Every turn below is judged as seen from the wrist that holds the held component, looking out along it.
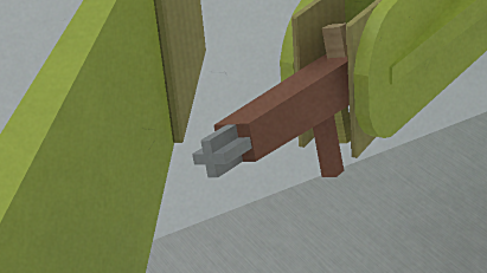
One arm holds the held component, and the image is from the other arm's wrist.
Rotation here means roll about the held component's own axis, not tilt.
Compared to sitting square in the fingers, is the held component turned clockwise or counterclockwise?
clockwise
